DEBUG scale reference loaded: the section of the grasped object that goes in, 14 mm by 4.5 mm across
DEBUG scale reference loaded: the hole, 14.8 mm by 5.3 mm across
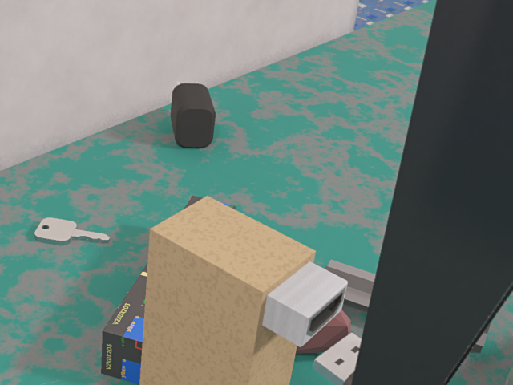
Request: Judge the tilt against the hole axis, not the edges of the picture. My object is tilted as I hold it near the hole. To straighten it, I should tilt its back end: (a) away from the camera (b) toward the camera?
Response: a
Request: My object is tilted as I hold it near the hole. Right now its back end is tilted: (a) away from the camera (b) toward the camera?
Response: b
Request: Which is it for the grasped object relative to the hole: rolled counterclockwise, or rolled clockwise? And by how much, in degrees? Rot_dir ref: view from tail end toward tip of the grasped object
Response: Clockwise, 0.1 deg
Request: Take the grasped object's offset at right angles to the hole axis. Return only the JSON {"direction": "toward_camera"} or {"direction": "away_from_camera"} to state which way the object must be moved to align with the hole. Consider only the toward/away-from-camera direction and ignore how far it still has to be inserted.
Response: {"direction": "away_from_camera"}
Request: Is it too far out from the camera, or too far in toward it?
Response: Too far in toward the camera, 6.6 mm.
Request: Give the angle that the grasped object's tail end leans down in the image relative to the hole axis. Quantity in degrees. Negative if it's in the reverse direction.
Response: 6.0
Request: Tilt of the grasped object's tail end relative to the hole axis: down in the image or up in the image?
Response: Down
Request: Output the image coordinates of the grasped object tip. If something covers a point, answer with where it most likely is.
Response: (331, 352)
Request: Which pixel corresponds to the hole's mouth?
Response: (325, 314)
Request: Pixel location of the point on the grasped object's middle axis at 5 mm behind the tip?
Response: (347, 364)
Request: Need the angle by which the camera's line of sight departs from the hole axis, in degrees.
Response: 71.4 deg
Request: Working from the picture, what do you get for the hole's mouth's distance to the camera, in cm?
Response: 20.2 cm
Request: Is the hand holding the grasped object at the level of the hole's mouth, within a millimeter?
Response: No
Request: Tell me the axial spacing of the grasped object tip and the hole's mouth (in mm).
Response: 7.8 mm
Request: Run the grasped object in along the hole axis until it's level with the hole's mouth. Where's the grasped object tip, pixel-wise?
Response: (303, 336)
